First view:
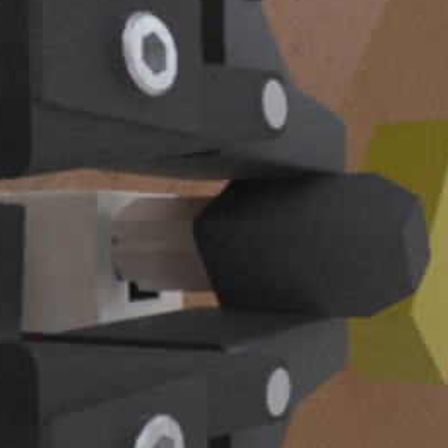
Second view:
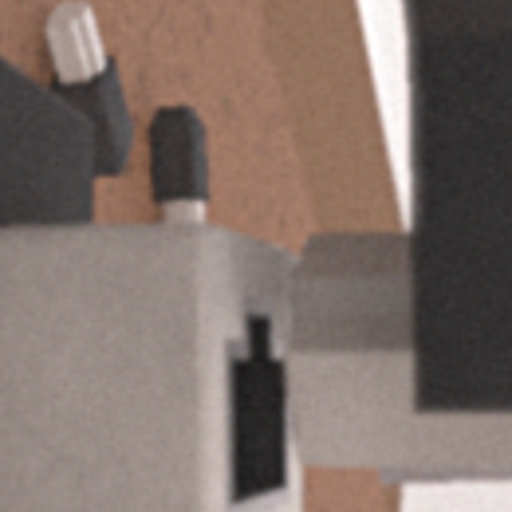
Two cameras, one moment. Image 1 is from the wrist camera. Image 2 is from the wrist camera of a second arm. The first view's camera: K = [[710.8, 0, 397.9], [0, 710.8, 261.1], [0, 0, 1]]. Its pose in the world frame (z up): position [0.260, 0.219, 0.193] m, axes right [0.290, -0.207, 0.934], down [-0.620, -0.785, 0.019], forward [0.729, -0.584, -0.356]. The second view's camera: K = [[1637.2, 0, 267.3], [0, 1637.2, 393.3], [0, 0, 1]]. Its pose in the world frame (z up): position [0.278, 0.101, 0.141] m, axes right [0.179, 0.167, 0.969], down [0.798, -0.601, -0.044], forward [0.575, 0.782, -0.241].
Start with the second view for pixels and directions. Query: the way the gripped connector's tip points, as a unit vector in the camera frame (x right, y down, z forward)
[-0.97, 0.00, 0.23]

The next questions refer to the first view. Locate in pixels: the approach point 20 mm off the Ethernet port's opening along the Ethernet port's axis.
(262, 261)

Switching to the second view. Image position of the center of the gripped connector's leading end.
(309, 350)

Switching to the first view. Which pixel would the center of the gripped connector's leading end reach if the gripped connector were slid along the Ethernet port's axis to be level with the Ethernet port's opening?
(125, 244)

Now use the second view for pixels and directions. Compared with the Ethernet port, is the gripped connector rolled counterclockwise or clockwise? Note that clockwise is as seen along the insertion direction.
counterclockwise

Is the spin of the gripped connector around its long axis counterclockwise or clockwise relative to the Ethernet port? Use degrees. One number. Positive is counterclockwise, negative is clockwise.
31

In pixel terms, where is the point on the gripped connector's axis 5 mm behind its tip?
(404, 349)

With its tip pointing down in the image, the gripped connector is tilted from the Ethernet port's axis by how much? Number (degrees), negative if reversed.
0

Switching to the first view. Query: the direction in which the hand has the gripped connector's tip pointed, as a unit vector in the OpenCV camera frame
[-0.95, -0.01, 0.32]

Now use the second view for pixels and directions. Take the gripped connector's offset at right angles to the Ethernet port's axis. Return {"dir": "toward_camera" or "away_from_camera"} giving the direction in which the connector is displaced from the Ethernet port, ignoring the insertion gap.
{"dir": "away_from_camera"}

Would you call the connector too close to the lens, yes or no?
No

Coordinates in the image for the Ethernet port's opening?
(259, 427)

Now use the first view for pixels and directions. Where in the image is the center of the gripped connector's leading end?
(137, 244)

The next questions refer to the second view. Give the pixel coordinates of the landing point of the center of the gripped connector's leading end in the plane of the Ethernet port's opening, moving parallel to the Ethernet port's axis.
(270, 350)

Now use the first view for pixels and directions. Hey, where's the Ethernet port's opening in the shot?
(143, 260)

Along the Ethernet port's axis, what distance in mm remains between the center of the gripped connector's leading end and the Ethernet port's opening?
2 mm

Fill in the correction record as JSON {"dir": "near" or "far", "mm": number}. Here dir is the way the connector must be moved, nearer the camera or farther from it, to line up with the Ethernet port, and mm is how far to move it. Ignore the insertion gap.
{"dir": "far", "mm": 4}
